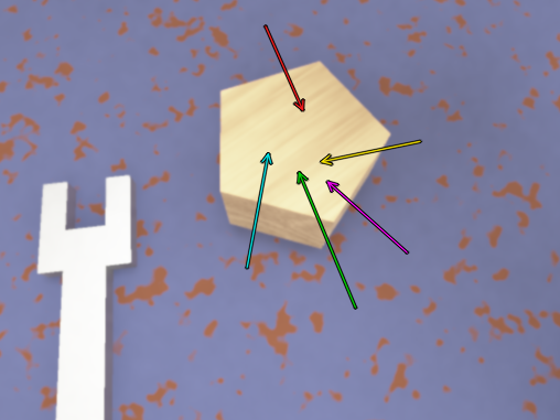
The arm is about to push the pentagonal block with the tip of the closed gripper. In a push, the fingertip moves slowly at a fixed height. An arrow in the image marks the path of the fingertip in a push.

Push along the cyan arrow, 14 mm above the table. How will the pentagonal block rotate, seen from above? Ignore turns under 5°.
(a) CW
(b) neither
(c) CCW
a
